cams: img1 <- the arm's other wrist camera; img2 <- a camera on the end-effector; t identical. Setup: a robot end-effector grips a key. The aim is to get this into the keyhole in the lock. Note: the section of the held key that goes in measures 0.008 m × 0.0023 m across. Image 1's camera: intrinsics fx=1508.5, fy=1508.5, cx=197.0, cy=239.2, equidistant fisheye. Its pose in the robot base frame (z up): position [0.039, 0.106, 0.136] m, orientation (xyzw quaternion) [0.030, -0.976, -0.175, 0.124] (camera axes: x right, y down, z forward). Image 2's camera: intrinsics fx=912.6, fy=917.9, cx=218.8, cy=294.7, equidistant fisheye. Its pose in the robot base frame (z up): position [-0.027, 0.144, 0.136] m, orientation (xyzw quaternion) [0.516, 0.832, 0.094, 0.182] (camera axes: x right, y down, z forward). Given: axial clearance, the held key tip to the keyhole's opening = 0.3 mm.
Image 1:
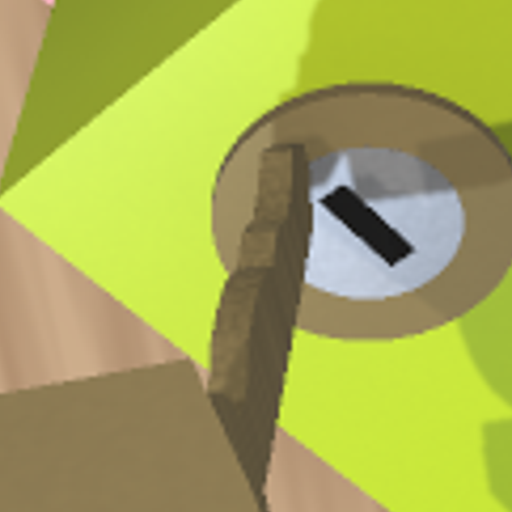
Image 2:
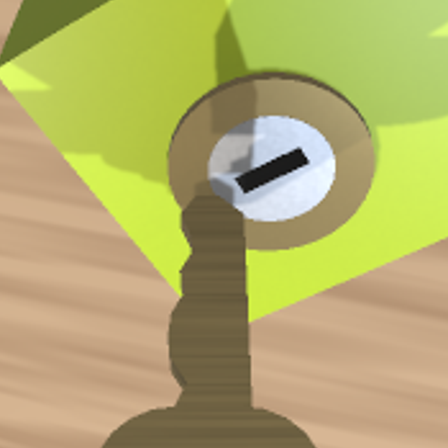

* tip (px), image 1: (291, 158)
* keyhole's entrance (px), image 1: (367, 225)
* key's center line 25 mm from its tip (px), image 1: (236, 418)
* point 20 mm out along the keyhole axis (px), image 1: (371, 423)
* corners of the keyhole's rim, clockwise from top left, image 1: (317, 200), (343, 182), (416, 249), (391, 266)
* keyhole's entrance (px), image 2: (271, 170)
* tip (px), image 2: (207, 202)
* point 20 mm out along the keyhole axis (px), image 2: (283, 294)
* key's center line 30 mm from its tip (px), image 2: (208, 430)
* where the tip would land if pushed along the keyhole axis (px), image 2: (207, 201)
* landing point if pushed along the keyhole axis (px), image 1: (291, 156)
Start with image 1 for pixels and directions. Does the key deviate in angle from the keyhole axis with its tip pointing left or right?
right
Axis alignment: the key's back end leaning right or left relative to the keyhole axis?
left
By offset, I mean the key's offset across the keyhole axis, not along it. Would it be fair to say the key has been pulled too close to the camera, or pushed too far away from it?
pulled
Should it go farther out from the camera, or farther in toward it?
Farther out from the camera, 6.1 mm.
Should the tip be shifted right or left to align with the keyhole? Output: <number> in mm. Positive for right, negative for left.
5.5
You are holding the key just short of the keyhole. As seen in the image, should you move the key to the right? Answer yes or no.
Yes
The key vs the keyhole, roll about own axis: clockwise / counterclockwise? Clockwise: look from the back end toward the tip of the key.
clockwise
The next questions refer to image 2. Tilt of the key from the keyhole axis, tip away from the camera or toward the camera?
toward
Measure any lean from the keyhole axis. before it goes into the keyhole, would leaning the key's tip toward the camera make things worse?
yes
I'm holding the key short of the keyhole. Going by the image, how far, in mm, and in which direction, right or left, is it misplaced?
7.3 mm, left
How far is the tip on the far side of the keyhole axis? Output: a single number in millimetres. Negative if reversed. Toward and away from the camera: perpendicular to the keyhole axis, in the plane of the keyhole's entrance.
3.8
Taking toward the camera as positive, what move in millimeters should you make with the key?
3.8 mm
